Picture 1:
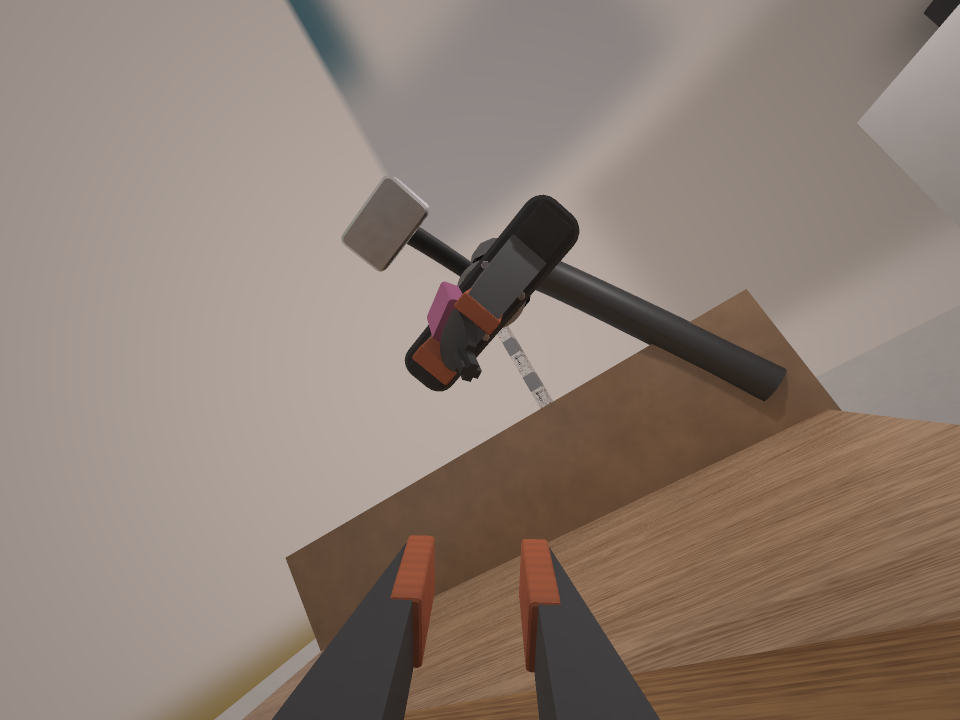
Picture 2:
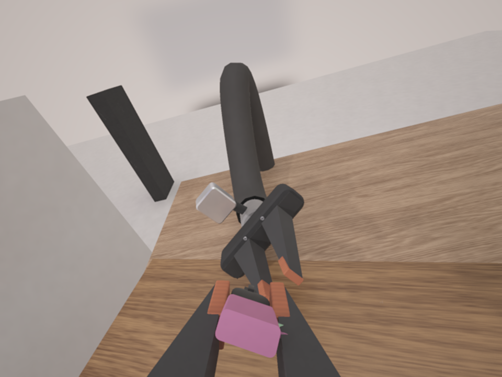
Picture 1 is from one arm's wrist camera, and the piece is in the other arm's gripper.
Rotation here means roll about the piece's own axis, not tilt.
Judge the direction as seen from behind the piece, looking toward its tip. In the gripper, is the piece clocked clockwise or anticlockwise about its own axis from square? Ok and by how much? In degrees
clockwise, 15°
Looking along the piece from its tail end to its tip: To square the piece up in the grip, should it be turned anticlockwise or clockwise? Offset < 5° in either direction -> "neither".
anticlockwise
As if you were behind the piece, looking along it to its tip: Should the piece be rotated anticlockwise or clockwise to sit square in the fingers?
anticlockwise
